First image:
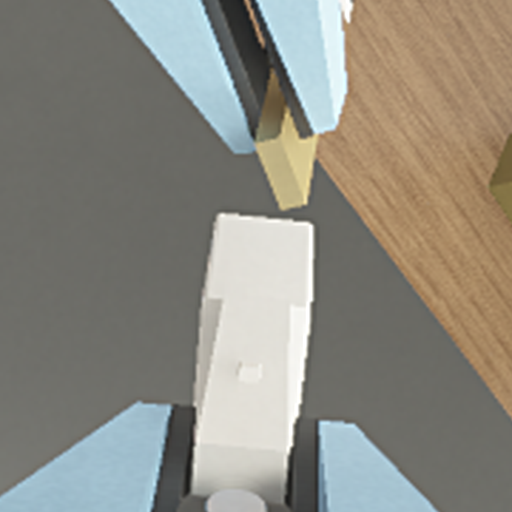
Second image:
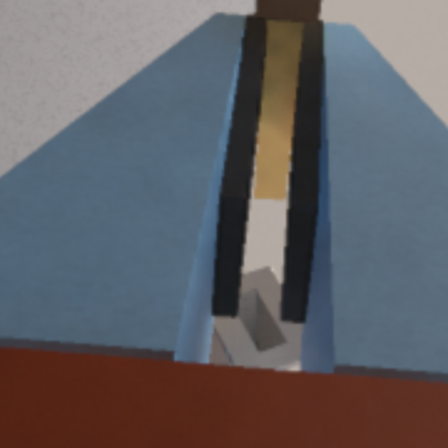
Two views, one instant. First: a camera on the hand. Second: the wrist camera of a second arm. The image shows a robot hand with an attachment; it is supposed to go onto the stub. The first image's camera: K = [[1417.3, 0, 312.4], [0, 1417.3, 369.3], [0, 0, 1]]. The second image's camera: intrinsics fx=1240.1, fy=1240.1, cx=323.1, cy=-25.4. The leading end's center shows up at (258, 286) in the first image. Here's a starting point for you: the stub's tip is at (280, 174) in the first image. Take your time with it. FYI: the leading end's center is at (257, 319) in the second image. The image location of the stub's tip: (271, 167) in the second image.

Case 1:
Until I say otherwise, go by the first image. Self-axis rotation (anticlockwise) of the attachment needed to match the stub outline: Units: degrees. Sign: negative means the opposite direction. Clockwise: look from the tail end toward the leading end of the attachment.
25

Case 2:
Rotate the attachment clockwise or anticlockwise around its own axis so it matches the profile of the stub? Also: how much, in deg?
25 degrees anticlockwise

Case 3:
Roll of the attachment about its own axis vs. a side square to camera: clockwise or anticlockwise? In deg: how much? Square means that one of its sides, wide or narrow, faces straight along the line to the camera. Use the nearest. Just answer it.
0 degrees

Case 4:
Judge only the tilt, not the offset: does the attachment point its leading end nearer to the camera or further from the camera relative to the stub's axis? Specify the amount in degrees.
8 degrees further

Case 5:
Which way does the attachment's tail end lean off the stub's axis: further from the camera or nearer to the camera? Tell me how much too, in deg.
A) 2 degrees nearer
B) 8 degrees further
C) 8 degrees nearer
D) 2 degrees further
C

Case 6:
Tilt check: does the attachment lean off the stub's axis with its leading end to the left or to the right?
Left
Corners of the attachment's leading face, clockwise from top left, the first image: (216, 211), (314, 222), (297, 356), (205, 347)
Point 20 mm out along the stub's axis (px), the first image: (262, 266)
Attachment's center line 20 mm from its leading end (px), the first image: (248, 383)
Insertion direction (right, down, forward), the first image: [0.09, -0.62, 0.78]
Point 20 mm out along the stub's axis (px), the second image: (259, 295)
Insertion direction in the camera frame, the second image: [0.09, -0.84, -0.54]
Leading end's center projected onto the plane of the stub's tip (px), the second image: (271, 168)
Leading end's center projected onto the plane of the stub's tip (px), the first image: (280, 174)

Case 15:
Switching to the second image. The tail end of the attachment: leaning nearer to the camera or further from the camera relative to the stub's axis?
Nearer
